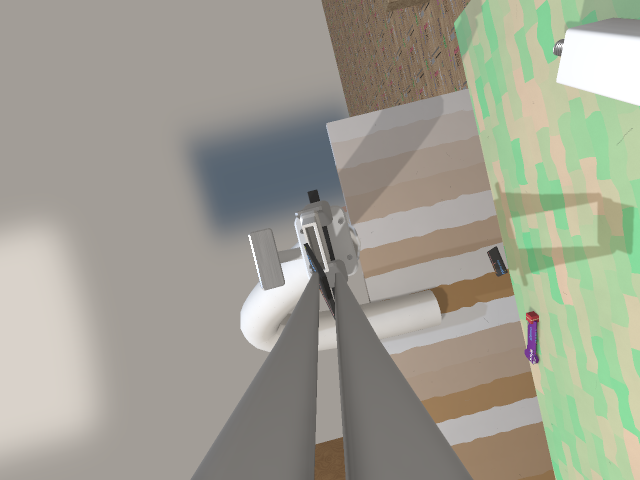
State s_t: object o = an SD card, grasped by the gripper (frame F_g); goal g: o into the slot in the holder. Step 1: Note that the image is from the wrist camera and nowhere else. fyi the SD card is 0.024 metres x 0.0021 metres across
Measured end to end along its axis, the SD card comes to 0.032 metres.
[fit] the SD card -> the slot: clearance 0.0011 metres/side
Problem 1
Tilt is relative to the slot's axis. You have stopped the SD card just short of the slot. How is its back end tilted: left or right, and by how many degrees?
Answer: Right, 14.4°
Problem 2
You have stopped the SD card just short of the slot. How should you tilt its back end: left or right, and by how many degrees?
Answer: Left, 14.4°
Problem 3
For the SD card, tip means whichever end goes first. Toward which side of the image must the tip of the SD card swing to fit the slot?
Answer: Right
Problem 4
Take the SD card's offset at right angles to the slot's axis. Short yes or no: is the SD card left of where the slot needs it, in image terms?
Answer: Yes
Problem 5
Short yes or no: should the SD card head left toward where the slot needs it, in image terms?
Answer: No
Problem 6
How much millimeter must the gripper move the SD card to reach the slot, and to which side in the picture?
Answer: 2.1 mm to the right
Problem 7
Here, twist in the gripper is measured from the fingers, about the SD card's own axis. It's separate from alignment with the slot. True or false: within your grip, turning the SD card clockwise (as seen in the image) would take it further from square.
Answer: False
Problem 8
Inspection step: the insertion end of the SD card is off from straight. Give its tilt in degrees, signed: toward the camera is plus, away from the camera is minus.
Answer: 7.3°
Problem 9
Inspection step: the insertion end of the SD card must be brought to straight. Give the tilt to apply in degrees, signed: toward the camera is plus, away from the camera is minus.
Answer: -7.3°
